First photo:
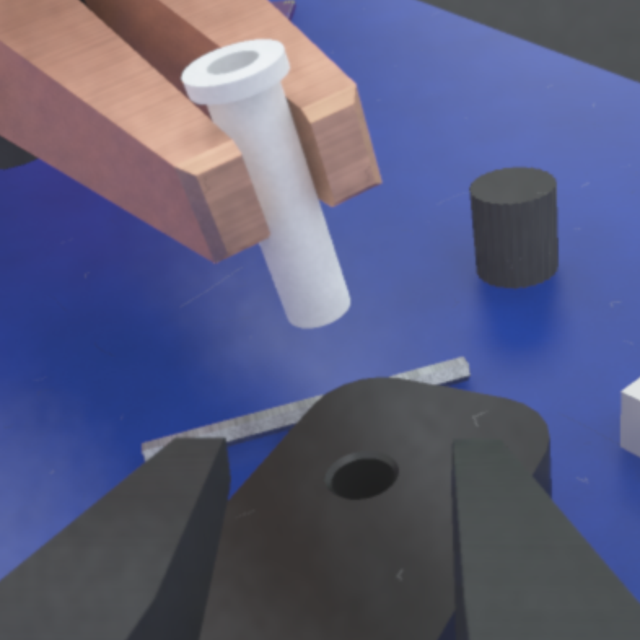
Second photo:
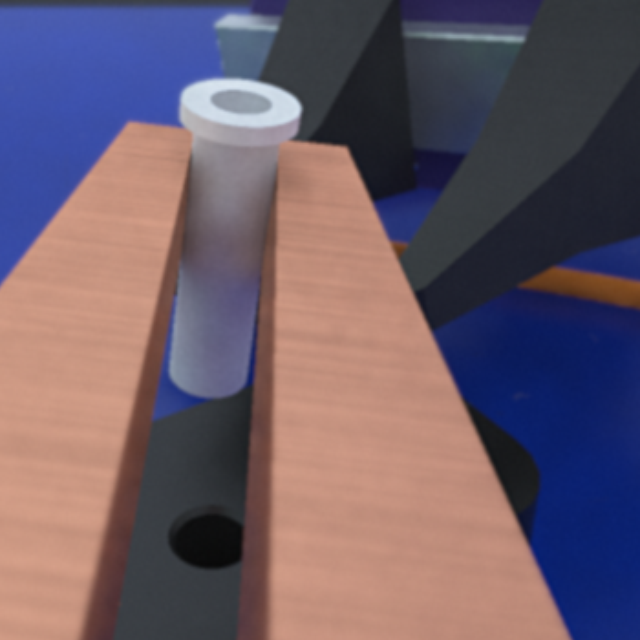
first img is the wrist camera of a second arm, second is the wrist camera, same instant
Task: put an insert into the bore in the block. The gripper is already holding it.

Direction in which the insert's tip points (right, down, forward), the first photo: [0.21, 0.71, 0.67]
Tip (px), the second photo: (207, 373)

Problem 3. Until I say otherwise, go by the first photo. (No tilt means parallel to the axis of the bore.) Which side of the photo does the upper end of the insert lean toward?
The left.
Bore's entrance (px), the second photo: (211, 536)
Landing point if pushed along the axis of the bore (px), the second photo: (212, 553)
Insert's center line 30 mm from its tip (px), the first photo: (240, 83)
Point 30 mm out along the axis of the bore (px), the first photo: (325, 294)
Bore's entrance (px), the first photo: (362, 474)
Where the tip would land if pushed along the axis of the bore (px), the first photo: (352, 465)

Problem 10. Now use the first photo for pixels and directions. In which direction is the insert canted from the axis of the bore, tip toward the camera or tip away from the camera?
Away

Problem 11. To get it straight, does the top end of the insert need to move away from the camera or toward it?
Away
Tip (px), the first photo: (318, 308)
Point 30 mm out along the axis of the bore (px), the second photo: (206, 335)

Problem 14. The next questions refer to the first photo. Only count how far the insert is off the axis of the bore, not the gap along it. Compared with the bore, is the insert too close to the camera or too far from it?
Too far

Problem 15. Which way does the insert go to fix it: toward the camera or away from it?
Toward the camera, 3 mm.
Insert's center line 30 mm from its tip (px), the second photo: (238, 123)
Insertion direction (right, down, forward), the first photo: [0.11, 0.76, 0.64]
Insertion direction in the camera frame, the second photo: [0.04, 0.88, 0.47]
